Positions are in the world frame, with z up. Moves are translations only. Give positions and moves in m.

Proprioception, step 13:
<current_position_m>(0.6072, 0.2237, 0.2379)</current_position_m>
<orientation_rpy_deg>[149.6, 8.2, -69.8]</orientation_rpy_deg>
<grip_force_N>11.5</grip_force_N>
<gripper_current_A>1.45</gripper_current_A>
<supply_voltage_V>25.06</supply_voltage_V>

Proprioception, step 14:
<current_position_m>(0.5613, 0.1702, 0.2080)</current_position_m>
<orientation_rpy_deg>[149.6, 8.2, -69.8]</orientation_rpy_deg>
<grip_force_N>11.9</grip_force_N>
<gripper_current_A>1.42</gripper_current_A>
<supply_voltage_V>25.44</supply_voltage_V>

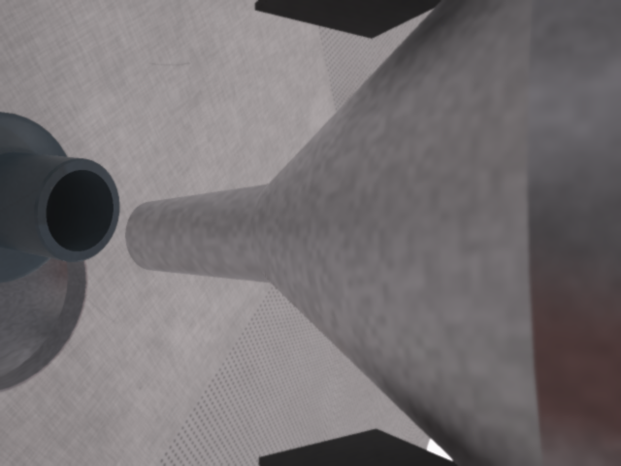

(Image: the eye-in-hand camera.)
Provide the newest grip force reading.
11.9 N
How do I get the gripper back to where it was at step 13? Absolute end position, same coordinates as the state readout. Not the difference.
(0.6072, 0.2237, 0.2379)
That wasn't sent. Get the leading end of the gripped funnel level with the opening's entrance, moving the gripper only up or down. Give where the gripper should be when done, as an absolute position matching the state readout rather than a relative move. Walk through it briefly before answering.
Now at (0.5613, 0.1702, 0.2080)
Move by (0.0000, 0.0000, -0.0203)
x: 0.5613 + 0.0000 = 0.5613
y: 0.1702 + 0.0000 = 0.1702
z: 0.2080 - 0.0203 = 0.1877
So: (0.5613, 0.1702, 0.1877)
